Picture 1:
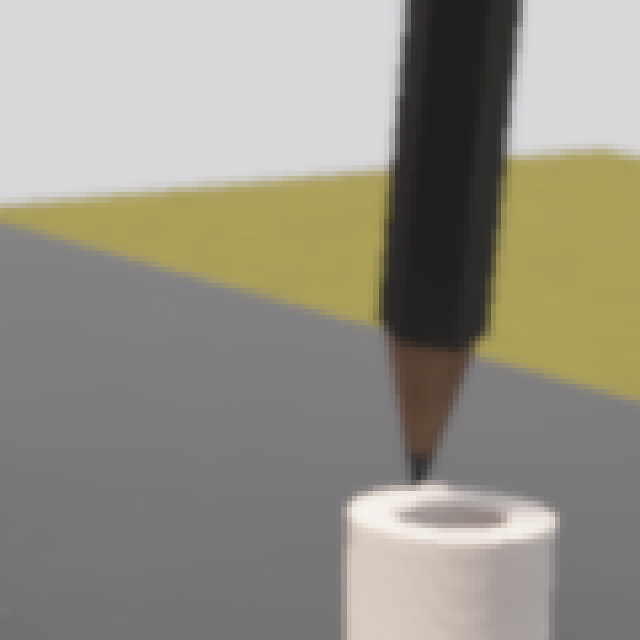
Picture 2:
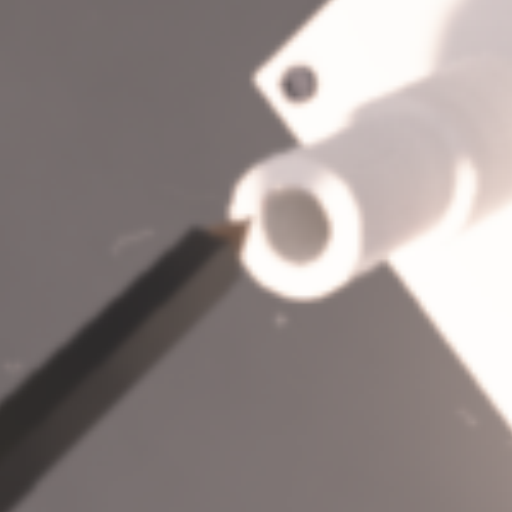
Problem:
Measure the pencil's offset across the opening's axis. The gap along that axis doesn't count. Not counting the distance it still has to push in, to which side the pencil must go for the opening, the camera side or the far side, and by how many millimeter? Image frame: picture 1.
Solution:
To the camera side, 4.2 mm.
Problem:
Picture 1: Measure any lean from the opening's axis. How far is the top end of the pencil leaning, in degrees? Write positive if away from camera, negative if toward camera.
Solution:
-11°
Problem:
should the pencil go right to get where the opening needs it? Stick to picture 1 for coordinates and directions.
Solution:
yes
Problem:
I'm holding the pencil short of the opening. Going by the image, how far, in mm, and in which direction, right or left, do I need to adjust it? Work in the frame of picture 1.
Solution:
2.9 mm, right
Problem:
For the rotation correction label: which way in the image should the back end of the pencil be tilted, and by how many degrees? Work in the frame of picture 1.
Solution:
Left, 3°
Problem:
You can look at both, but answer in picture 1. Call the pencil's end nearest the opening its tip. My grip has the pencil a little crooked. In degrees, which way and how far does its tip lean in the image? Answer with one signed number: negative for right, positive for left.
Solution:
3°
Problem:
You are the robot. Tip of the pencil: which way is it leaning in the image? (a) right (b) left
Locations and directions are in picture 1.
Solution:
b
